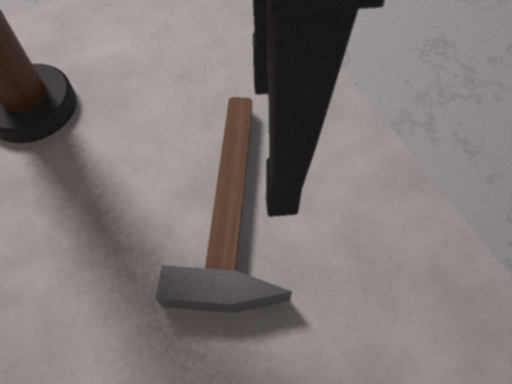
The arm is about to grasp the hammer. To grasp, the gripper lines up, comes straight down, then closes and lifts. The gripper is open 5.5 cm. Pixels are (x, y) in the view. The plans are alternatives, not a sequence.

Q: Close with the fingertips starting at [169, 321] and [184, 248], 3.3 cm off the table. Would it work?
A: No.

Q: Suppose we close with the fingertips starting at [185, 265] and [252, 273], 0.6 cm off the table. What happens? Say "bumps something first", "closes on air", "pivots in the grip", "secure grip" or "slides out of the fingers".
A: secure grip

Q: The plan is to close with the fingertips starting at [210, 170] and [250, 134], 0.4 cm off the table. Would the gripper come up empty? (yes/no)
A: yes

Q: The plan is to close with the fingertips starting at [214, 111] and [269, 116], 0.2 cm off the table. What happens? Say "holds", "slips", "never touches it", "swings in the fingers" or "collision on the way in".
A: swings in the fingers

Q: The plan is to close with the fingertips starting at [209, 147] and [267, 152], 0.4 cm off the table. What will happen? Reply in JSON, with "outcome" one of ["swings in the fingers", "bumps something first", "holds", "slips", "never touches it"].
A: {"outcome": "swings in the fingers"}

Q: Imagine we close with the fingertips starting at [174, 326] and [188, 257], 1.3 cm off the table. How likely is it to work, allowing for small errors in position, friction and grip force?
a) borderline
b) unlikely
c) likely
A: c
